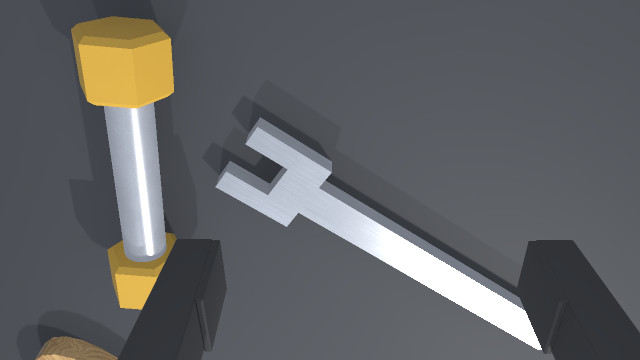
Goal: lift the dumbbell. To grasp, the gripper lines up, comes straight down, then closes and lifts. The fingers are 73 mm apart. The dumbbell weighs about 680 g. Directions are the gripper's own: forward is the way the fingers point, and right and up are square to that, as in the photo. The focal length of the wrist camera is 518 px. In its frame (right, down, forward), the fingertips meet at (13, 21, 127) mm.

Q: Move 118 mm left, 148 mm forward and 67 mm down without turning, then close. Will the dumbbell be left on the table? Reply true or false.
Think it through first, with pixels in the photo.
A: Open fingertips: (75, 181) and (204, 181)
Their height above the table: 16 mm
Way in: clear.
The fingers overlap it by 16 mm from their tips.
Width at the pads: 25 mm
Once gripped, the pads press on it about 5° from head-on.
Weight: about 680 g
Center of mass: (137, 178), 5 mm horizontally from the middle of where it's gripped
The pads can hold that.
Answer: false
